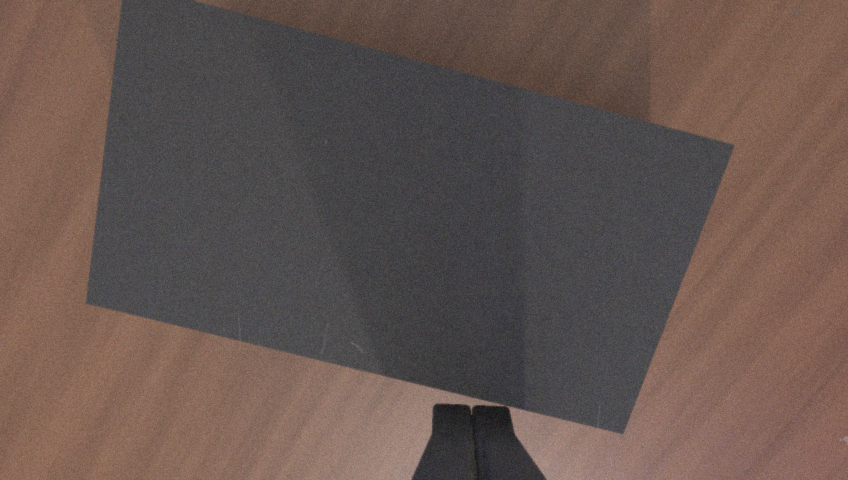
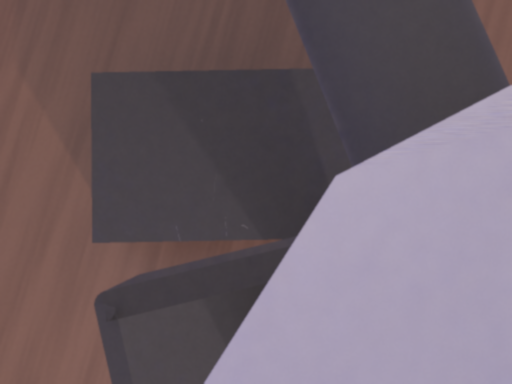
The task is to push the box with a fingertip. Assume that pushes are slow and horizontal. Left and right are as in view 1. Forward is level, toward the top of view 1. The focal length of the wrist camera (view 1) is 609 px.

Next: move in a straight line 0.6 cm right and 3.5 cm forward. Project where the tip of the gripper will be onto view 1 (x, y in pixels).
(503, 271)

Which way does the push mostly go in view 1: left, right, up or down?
up

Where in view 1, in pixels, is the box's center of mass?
(402, 204)

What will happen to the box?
It slides, and turns counterclockwise by about 20° (seen from above).
